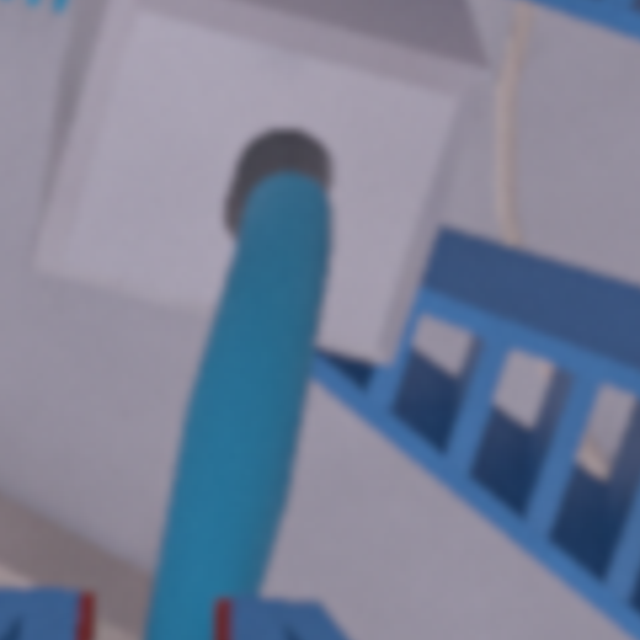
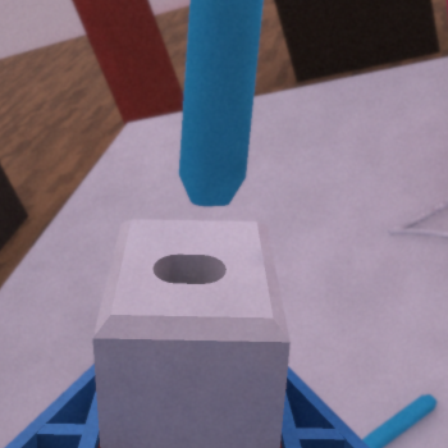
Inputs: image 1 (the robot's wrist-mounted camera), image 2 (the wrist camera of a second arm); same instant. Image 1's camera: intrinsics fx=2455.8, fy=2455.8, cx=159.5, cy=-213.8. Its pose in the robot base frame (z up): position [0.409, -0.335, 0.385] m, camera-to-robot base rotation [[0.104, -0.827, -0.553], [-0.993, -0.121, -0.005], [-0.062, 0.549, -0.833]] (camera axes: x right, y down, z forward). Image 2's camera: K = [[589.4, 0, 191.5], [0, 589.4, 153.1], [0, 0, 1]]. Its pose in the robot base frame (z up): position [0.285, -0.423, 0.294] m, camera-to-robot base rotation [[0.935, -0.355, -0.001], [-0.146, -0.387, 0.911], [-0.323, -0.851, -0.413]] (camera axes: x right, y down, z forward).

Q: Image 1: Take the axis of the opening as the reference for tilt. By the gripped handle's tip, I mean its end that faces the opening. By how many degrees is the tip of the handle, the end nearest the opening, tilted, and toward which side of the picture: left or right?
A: 6° to the right
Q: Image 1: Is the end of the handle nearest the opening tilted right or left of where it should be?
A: right
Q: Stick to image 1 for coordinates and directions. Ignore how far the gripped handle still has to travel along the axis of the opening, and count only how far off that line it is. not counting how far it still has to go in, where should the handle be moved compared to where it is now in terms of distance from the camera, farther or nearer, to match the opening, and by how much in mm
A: farther, 2.7 mm
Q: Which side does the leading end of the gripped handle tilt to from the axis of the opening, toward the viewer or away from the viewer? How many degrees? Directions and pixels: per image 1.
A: Away, 6°
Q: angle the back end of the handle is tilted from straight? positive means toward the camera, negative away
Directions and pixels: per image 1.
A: +6°
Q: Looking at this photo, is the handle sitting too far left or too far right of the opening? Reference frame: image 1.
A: It's sitting too far right.
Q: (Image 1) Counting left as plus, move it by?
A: 0.9 mm
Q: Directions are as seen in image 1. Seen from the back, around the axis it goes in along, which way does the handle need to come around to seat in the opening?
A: Clockwise
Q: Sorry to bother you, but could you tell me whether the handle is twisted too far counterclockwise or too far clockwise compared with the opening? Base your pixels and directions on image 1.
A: Counterclockwise
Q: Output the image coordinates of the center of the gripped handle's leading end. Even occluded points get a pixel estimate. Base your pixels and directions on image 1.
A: (292, 220)
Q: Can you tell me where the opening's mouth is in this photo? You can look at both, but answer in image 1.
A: (278, 193)
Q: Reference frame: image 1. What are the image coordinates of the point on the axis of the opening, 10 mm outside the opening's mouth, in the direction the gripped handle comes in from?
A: (282, 247)
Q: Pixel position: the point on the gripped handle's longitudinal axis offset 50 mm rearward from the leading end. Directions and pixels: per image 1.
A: (220, 522)
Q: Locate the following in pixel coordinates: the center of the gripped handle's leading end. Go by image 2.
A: (210, 201)
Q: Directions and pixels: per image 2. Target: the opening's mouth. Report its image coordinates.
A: (189, 268)
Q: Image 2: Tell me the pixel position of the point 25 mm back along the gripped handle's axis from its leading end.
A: (224, 24)
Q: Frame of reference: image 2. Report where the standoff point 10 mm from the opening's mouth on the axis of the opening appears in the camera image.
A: (190, 210)
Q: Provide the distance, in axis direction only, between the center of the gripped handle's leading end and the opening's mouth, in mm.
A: 11.5 mm
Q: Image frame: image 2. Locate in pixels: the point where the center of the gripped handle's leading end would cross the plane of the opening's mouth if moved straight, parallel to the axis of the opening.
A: (208, 268)
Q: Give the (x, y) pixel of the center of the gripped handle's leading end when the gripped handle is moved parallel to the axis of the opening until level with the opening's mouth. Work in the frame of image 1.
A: (287, 159)
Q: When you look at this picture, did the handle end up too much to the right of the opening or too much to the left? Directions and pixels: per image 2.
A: right
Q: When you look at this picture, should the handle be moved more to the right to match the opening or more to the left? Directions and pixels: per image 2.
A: left
